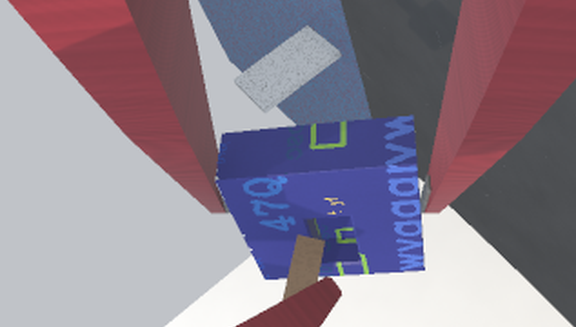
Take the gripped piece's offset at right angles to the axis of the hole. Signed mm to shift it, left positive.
-8 mm
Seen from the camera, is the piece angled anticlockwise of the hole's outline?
No
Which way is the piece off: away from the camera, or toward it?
away
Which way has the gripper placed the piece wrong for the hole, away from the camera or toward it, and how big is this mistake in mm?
Away from the camera, 5 mm.
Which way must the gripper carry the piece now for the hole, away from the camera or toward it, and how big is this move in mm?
Toward the camera, 5 mm.
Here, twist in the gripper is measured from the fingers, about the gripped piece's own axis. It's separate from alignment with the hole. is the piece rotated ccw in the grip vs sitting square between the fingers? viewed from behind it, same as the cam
yes
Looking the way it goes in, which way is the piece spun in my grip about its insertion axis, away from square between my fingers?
Counterclockwise
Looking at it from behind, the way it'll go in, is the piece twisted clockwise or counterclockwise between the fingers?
counterclockwise
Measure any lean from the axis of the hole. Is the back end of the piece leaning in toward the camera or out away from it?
toward
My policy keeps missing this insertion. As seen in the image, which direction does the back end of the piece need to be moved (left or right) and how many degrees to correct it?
Right, 6.0 degrees
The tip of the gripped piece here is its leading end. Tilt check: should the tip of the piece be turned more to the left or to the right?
left
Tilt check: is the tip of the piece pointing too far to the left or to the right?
right
